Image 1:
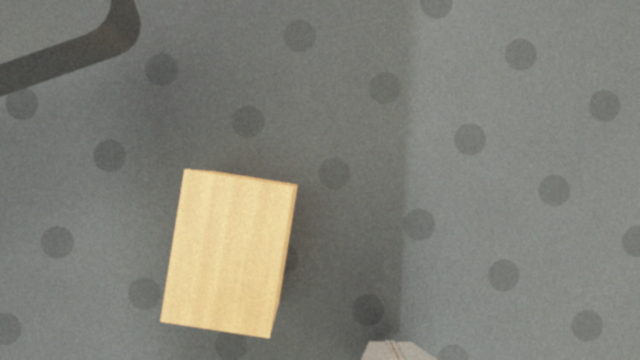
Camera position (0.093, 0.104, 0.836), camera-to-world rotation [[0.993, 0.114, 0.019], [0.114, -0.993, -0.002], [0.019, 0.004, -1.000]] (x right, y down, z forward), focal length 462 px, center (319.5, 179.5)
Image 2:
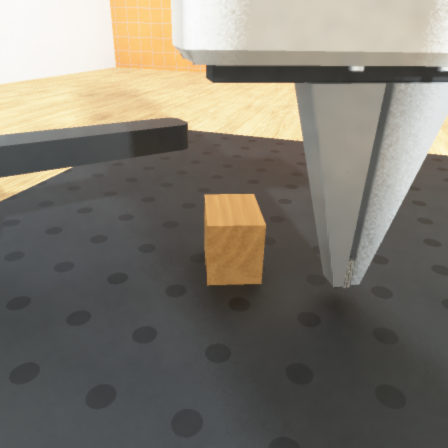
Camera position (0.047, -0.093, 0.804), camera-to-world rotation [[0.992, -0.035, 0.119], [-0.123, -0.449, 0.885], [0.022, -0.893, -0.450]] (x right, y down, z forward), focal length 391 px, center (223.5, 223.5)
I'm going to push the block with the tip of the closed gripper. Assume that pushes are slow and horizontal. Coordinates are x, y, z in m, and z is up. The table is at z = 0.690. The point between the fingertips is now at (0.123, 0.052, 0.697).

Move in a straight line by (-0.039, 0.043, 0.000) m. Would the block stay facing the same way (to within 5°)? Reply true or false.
false

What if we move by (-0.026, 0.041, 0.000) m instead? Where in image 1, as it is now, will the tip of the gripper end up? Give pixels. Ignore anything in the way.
(321, 213)
